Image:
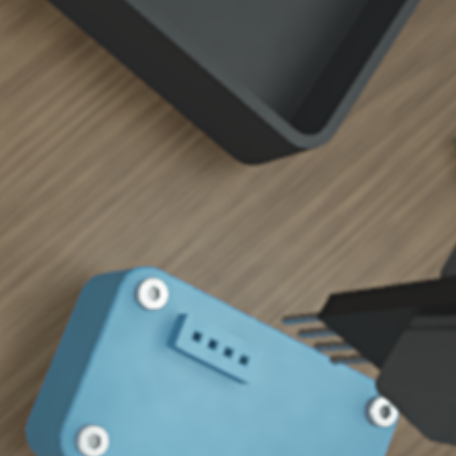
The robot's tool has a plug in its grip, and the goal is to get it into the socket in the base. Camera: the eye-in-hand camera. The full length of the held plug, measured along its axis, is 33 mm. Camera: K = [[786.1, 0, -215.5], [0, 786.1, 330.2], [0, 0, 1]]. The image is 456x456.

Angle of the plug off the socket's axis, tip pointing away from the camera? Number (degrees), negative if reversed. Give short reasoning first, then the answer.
If it were straight, the plug would be seen about 43° from end-on
It's seen about 45° from end-on
Its back end leans 45 - 43 = 2° further from the camera, so its tip points nearer to the camera
Final answer: -2
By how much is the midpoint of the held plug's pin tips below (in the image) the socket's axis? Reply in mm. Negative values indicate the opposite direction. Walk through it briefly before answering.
Tip at (308, 340), socket at (220, 348)
Gap along the axis ≈ 20.9 mm
Pushed straight in, it lands at (214, 342)
Its miss has a component of 6.6 px toward the top of the picture
Scale that way ≈ 5.43 px/mm
Offset = 6.6 / 5.43 = 1.2 mm
Final answer: -1.2
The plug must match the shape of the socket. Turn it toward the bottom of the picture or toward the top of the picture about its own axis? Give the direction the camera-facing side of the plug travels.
down
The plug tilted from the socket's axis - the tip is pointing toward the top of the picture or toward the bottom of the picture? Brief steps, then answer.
Tip at (308, 340)
10 mm back along its center line: (366, 335)
If it were straight, that would be at (365, 339)
The difference has a component of 3.8 px toward the top of the picture
At about 6.88 px/mm, that's 3.8 / 6.88 = 0.6 mm
Its back end leans asin(0.6 / 10) = 3° that way, so its tip points toward the bottom of the picture
Final answer: down
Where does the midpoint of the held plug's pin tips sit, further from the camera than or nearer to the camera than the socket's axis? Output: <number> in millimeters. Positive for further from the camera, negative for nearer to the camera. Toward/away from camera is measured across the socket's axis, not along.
-1.2
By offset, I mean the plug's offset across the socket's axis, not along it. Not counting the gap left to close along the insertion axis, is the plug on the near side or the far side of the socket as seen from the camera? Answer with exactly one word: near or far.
near
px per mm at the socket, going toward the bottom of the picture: 5.4
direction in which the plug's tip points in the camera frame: [-0.19, 0.08, 0.98]
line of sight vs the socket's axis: 39°
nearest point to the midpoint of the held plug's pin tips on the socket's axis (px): (315, 348)
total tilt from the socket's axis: 3°
